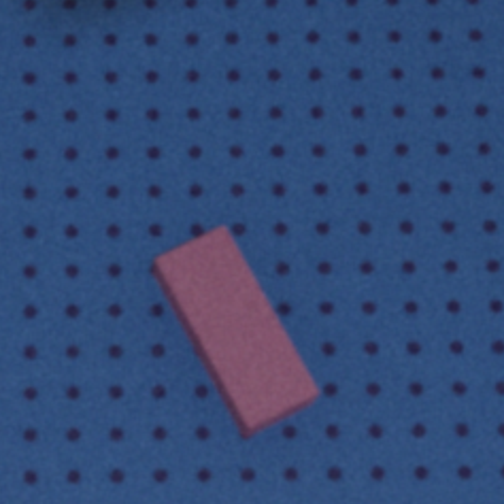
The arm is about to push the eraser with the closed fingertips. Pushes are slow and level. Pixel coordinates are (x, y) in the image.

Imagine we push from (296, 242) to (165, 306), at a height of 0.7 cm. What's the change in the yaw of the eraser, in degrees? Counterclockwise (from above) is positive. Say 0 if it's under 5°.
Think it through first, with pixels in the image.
In the image, it goes mostly left.
The center of mass is at (234, 332).
The push's line passes above the center of mass.
Pushing left, above the center of mass, turns it counterclockwise.
Answer: 48
